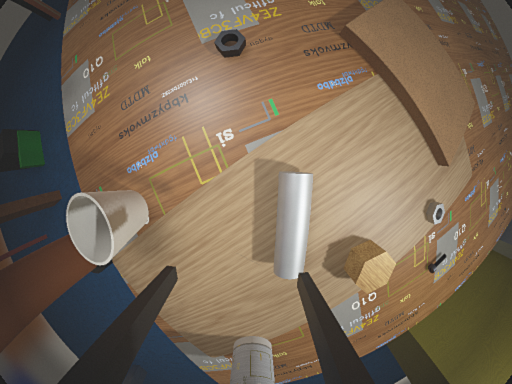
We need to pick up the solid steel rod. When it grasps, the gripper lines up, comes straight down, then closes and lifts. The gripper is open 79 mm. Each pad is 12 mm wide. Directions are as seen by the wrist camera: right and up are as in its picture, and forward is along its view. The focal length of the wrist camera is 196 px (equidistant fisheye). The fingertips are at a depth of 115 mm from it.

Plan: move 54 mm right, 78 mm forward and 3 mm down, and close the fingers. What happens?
The fingers miss it, and close on air.

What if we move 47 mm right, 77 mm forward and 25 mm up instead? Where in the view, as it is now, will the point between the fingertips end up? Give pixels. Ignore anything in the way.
[290, 221]

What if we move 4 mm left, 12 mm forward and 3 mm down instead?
[231, 274]

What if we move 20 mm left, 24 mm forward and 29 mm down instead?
[214, 296]

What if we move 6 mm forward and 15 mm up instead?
[235, 253]
